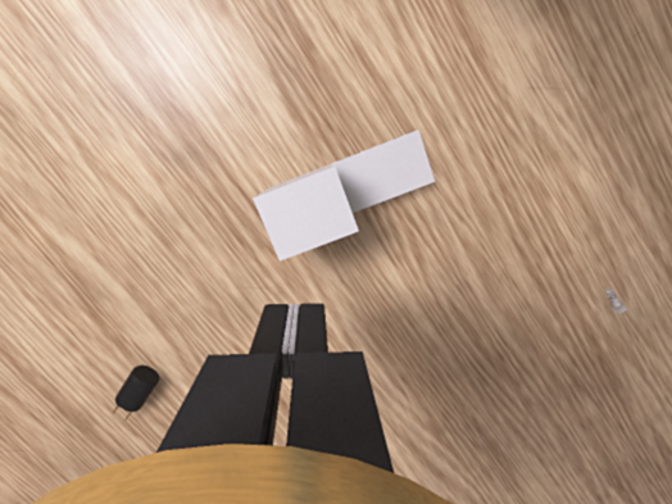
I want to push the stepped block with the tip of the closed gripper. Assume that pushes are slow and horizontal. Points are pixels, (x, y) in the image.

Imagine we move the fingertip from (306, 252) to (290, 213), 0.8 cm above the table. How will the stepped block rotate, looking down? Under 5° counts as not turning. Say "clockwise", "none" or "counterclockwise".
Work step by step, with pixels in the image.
In the image, it goes mostly up.
The center of mass is at (322, 199).
The push's line passes left of the center of mass.
Pushing up, left of the center of mass, turns it clockwise.
Answer: clockwise
